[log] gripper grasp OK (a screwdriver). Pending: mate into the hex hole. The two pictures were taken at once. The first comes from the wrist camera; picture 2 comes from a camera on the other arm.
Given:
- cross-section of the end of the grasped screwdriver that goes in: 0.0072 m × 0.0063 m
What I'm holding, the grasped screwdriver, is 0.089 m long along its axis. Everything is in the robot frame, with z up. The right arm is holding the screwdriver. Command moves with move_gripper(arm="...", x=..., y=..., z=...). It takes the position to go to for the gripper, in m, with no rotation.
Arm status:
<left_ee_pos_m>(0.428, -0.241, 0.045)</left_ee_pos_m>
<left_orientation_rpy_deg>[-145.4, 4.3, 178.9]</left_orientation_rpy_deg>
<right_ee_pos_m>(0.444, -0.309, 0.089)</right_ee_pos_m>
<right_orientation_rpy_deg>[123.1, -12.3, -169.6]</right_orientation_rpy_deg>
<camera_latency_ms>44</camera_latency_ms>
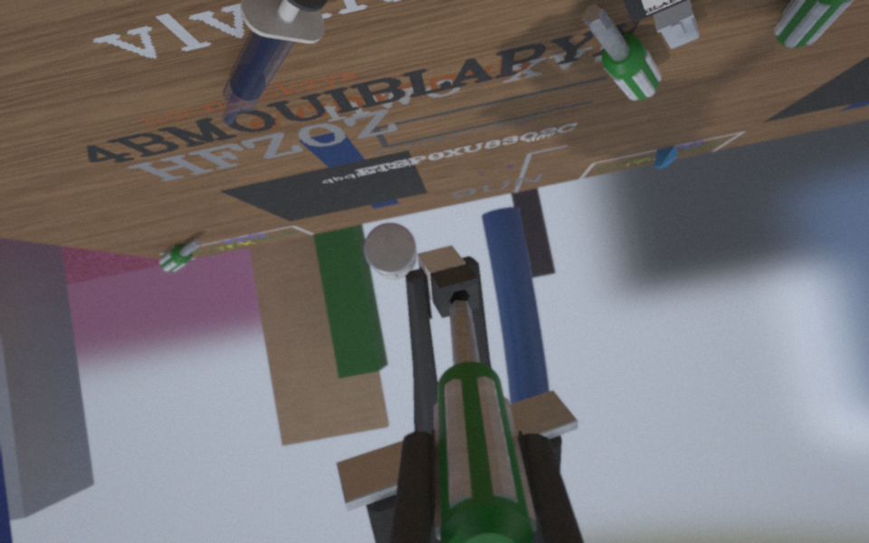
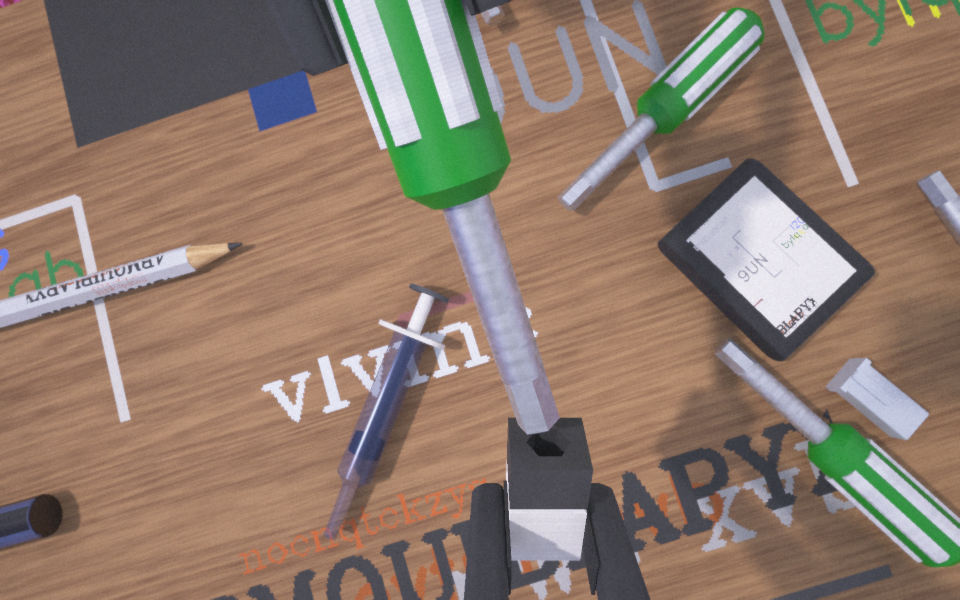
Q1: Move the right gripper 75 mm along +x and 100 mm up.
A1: move_gripper(arm="right", x=0.519, y=-0.309, z=0.189)

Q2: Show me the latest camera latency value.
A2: 44 ms
